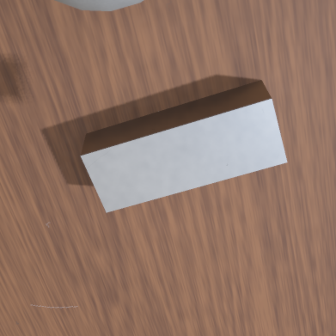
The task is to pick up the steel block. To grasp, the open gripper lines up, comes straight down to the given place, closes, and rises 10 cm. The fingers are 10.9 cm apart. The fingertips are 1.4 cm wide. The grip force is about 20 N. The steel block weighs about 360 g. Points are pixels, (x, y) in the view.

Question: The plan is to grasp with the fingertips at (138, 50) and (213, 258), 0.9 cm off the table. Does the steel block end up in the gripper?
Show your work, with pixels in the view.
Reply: Way in: clear.
The fingers overlap it by 1.1 cm from their tips.
Width at the pads: 2.9 cm
Once gripped, the pads press on it head-on.
Weight: about 360 g
Center of mass: (182, 147), 0.4 cm horizontally from the middle of where it's gripped
The pads can hold that.
Answer: Yes
